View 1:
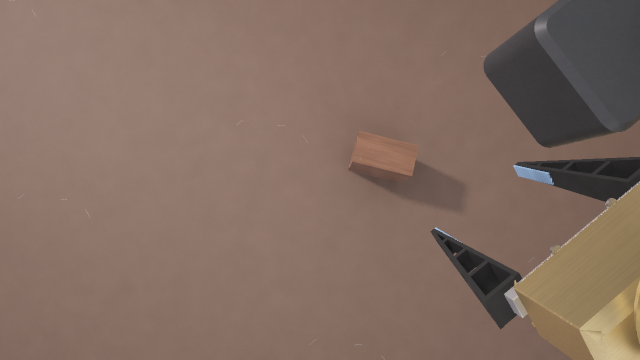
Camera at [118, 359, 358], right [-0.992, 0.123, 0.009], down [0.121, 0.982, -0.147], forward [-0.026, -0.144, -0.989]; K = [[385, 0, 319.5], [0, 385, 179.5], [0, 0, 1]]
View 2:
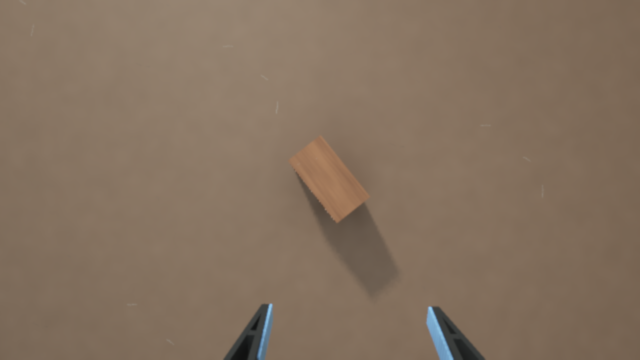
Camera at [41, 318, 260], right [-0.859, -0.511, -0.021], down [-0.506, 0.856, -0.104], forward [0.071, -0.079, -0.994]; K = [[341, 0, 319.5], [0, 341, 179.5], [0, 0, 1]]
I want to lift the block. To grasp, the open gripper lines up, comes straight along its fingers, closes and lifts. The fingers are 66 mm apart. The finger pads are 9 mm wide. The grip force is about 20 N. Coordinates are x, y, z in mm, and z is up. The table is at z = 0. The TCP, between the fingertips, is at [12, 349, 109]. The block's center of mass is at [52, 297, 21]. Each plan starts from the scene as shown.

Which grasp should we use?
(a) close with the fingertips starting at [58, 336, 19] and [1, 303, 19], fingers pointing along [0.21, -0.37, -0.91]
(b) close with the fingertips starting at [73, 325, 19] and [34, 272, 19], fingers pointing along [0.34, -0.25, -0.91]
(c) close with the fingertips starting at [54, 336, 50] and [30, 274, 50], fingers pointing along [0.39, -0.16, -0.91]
(b)

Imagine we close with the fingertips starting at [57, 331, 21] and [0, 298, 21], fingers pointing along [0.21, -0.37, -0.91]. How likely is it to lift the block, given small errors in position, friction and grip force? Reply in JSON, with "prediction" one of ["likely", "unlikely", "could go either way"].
{"prediction": "unlikely"}

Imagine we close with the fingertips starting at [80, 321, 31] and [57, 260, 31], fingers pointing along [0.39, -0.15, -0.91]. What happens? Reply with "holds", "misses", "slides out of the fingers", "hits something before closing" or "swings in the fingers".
holds

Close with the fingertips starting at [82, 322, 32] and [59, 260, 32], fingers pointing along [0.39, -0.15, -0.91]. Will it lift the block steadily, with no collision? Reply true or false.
true

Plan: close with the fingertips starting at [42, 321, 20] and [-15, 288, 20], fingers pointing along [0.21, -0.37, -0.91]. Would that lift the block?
No

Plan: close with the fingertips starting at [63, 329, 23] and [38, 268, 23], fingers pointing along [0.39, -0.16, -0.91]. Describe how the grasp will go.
It's held firmly, and lifts cleanly.

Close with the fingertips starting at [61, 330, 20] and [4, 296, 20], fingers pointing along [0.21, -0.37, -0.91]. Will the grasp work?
No

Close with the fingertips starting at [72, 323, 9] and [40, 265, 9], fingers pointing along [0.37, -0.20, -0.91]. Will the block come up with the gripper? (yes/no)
yes

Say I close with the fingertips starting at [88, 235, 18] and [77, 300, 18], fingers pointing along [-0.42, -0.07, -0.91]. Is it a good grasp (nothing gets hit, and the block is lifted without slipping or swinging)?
No.

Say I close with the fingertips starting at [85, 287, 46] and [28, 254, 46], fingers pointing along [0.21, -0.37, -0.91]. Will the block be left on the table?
Yes.
